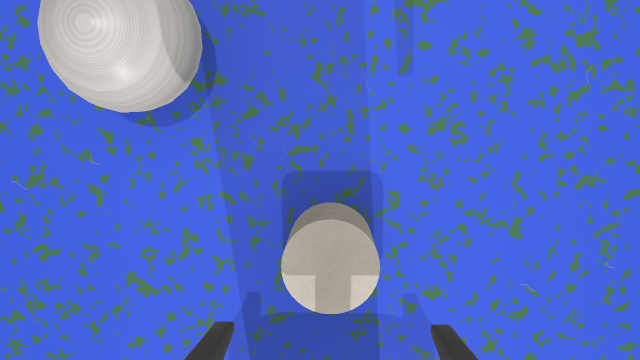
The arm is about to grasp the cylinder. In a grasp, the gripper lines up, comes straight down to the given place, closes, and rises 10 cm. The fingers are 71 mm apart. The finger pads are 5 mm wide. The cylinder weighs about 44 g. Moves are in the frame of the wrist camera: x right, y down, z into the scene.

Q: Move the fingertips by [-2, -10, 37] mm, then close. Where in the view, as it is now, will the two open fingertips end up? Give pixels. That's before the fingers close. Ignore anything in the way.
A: [246, 276] and [404, 278]

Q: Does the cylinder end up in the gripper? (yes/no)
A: yes

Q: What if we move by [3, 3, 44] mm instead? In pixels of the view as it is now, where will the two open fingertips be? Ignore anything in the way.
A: [260, 300] and [413, 302]

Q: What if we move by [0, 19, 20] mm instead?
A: [244, 354] and [417, 357]

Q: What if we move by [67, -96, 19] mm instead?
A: [407, 74] and [584, 74]
